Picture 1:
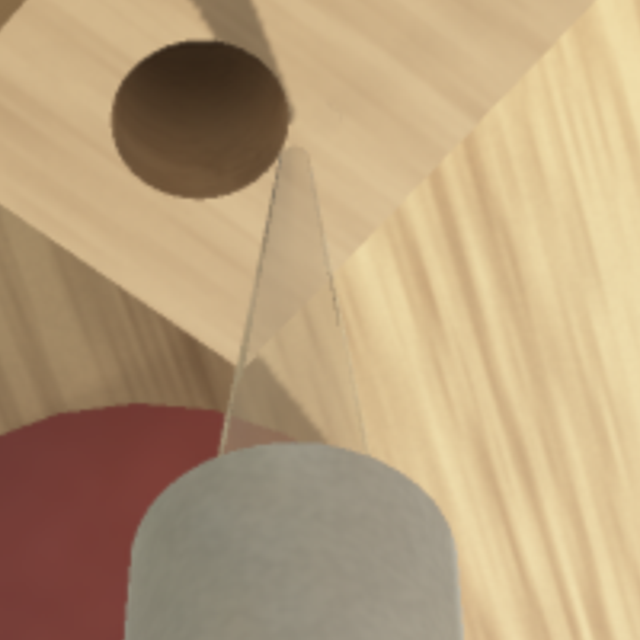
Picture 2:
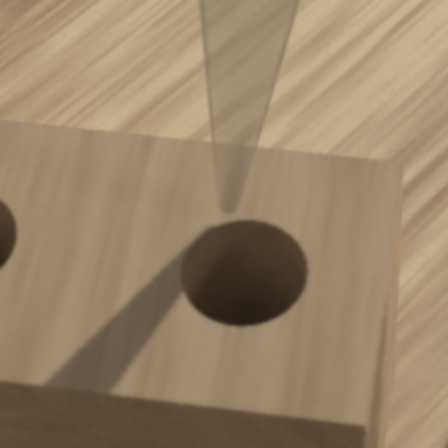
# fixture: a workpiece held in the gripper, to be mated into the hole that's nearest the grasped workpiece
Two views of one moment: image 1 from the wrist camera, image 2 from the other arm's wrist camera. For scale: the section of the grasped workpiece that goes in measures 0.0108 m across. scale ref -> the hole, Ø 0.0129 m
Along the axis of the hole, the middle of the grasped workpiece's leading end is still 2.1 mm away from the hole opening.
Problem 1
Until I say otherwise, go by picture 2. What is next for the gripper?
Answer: Tilt the workpiece's back end 7.1 degrees left, pivoting on its tip. Shift the workpiece 0.8 mm right and 7.0 mm closer to the camera. Then slide it straight in.

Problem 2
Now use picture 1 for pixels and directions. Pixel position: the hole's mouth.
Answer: (200, 120)

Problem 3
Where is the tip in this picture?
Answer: (294, 158)

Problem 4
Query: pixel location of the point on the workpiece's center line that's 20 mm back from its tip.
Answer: (294, 331)

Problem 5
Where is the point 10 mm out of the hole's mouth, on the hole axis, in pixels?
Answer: (203, 186)

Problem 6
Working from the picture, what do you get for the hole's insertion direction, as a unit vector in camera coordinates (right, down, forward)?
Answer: [-0.06, -0.41, 0.91]

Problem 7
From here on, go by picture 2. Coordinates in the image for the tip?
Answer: (228, 205)

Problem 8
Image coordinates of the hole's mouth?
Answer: (244, 272)

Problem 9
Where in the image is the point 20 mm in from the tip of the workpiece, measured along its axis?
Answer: (240, 78)

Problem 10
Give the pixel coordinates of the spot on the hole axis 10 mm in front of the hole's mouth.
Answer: (238, 214)

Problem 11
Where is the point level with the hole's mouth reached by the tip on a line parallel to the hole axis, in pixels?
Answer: (229, 216)

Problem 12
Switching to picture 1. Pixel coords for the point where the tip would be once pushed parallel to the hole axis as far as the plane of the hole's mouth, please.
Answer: (292, 145)
